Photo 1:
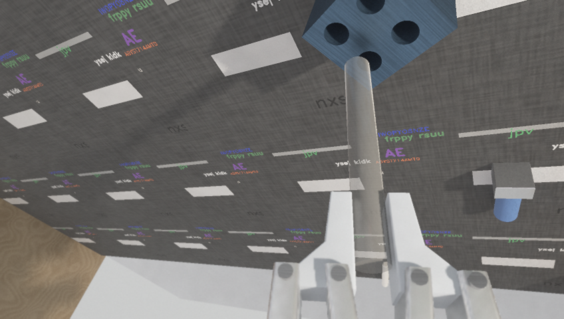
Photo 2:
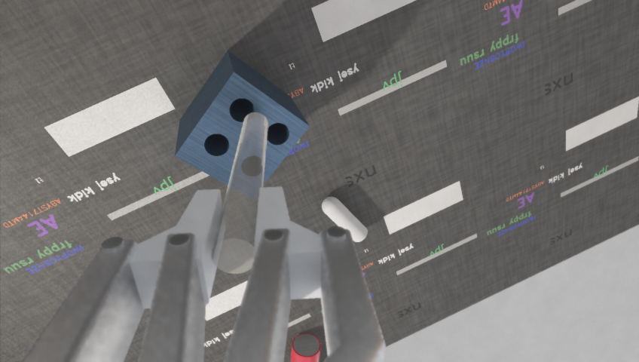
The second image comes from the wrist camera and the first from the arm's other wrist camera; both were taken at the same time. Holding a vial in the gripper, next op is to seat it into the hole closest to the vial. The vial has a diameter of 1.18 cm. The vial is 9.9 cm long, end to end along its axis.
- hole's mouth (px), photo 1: x=369, y=61
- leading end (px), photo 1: x=356, y=65
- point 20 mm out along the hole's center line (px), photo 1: x=364, y=87
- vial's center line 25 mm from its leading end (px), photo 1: x=359, y=101
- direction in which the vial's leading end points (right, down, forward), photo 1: [0.08, -0.80, 0.60]
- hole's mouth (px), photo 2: x=242, y=110
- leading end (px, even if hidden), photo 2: x=255, y=123
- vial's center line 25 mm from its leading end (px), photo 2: x=252, y=143
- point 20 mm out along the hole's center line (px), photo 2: x=245, y=124
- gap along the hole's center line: 9 mm
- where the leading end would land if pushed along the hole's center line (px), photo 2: x=253, y=117
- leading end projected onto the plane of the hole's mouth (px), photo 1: x=358, y=54
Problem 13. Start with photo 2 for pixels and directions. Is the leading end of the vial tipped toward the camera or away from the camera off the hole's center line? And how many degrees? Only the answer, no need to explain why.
away, 2°
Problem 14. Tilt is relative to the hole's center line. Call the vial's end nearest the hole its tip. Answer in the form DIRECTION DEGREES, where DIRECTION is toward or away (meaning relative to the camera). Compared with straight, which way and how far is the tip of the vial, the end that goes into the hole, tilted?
away 2
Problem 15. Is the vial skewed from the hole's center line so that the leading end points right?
yes
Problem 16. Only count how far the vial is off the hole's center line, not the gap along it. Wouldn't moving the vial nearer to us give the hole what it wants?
Yes
